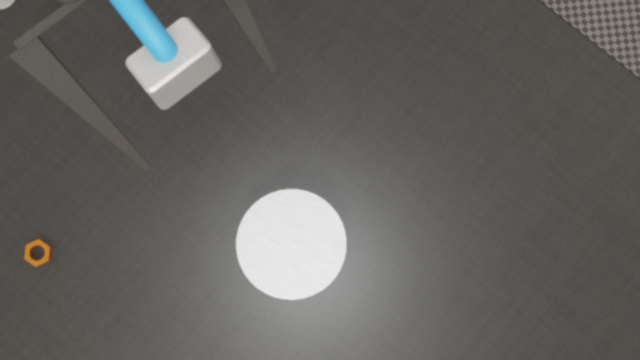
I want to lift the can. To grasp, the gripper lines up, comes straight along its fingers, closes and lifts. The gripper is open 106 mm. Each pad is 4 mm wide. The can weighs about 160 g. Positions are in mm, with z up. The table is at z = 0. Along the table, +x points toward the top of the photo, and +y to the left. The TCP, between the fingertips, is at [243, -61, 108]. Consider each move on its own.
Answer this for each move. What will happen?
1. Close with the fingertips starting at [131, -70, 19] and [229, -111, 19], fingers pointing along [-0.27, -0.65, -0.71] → It slips out as the fingers close.
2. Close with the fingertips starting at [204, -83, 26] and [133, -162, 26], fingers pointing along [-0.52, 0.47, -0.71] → It's held firmly, and lifts cleanly.
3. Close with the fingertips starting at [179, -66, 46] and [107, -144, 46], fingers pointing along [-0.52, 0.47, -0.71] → The fingers miss it, and close on air.
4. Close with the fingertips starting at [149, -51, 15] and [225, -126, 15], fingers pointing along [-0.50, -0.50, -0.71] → A finger catches its edge, and pushes it aside.
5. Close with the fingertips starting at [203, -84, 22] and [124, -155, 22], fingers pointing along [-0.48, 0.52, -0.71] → It's held firmly, and lifts cleanly.
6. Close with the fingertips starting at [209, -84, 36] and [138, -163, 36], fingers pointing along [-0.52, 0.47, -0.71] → A finger catches its edge, and pushes it aside.
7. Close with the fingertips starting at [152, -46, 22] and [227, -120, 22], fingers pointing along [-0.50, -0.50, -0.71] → A finger catches its edge, and pushes it aside.
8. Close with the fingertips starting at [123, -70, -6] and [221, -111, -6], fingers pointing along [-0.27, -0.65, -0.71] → A finger hits the table on the way in.
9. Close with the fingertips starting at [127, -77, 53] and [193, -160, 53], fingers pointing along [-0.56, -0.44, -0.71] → The fingers miss it, and close on air.
